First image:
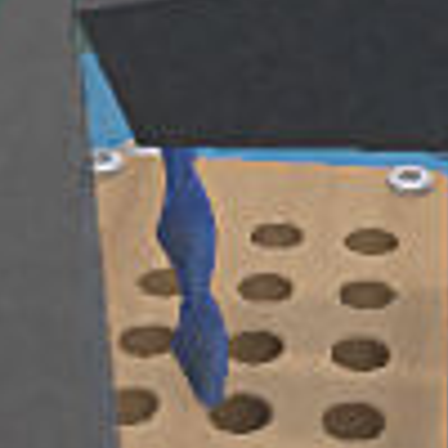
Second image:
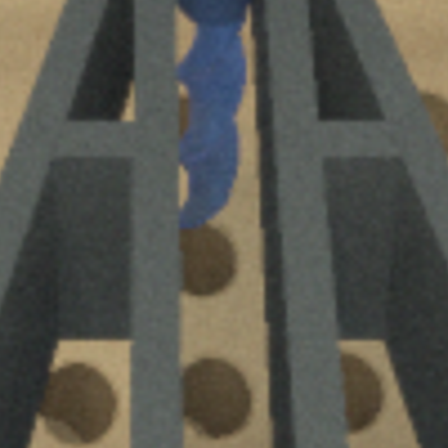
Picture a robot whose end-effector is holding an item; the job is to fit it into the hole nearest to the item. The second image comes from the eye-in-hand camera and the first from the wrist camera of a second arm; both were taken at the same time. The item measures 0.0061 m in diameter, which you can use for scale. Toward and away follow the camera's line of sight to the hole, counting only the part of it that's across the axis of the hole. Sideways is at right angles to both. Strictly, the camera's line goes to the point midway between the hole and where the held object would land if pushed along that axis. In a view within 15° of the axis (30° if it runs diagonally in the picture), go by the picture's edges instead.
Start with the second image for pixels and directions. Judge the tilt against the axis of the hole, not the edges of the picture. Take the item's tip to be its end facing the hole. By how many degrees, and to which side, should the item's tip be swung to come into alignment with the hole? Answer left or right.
10 degrees, left
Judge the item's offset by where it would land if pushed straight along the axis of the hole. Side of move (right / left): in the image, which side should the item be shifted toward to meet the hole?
Right
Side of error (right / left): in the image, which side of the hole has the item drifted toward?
Left
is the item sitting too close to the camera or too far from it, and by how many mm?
too far from the camera, 3.2 mm
